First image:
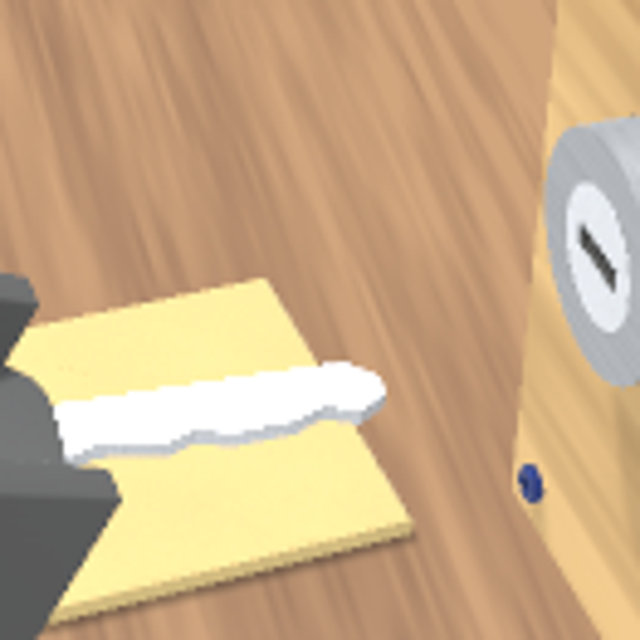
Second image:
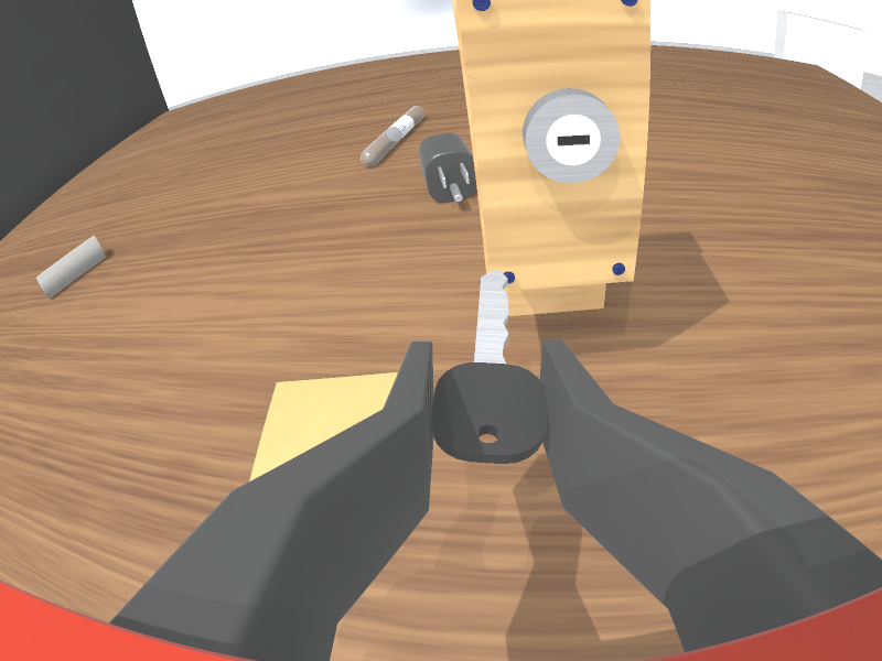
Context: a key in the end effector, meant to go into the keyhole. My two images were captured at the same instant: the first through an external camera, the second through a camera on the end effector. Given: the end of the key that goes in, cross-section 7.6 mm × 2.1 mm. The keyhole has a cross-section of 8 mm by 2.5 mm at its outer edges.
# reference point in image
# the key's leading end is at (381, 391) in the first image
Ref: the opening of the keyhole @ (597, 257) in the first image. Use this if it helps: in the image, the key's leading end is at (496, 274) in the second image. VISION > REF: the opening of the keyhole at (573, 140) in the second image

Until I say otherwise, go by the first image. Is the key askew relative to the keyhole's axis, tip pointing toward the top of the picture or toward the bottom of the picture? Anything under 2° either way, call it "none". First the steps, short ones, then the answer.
Tip at (381, 391)
30 mm back along its center line: (80, 438)
If it were straight, that would be at (87, 453)
The difference has a component of 15.9 px toward the top of the picture
At about 10.45 px/mm, that's 15.9 / 10.45 = 1.5 mm
Its back end leans asin(1.5 / 30) = 3° that way, so its tip points toward the bottom of the picture
Answer: down
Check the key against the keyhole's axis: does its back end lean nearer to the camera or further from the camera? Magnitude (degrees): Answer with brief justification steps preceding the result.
If it were straight, the key would be seen about 73° from end-on
It's seen about 77° from end-on
Its back end leans 77 - 73 = 4° further from the camera, so its tip points nearer to the camera
Answer: further, 4°
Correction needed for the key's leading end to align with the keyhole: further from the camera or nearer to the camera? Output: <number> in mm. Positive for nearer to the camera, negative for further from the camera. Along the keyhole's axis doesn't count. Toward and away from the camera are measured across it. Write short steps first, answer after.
The first image: tip at (381, 391), keyhole at (597, 257)
The second image: tip at (496, 274), keyhole at (573, 140)
Let g be the gap along the axis, d the offset away from the first image's camera, and s the offset downward in the first image
s ≈ 8.3 mm
In the first image it looks 23.5 mm out along the axis: 0.93 g + 0.37 d - 0.01 s = 23.5
In the second image it looks -33.6 mm across the axis (right is positive): -0.97 d + 0.24 s = -33.6
Solving: g = 10.8 mm, d = 36.7 mm
Answer: 36.7
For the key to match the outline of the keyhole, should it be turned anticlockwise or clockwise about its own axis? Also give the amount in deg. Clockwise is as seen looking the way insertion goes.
anticlockwise, 7°
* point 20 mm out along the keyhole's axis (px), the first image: (386, 298)
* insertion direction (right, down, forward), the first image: [0.92, -0.18, 0.36]
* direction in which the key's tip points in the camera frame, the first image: [0.95, -0.14, 0.29]
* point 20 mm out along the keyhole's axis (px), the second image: (593, 174)
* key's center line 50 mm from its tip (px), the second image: (487, 441)
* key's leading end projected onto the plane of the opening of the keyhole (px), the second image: (493, 250)
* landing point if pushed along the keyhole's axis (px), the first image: (482, 370)
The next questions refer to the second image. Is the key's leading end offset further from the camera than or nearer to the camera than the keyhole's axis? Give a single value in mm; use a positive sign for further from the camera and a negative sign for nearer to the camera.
25.6
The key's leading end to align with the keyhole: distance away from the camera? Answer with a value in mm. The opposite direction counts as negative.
-25.6
